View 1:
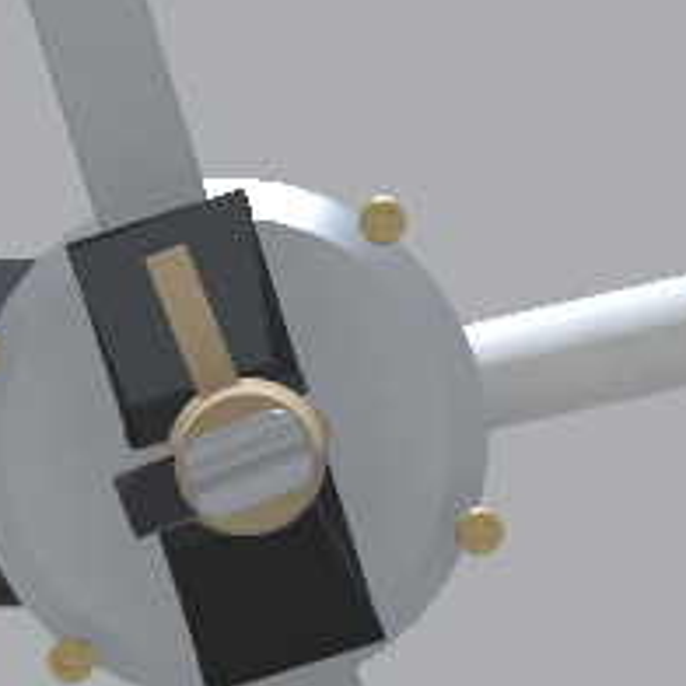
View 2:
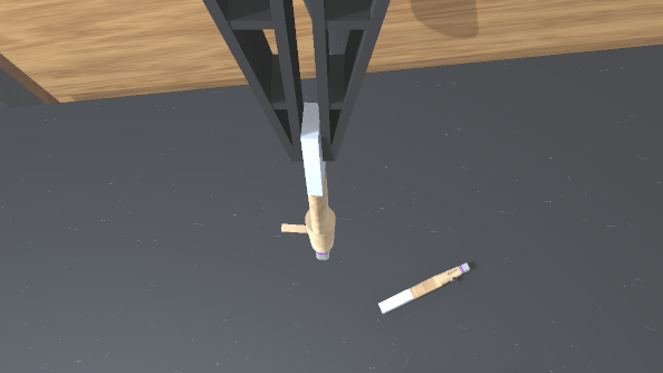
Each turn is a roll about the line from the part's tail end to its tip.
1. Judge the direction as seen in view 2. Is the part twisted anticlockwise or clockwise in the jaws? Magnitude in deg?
Clockwise, 4°

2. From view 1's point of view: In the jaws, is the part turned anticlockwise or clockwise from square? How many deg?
Anticlockwise, 4°

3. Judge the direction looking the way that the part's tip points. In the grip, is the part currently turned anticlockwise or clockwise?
Clockwise
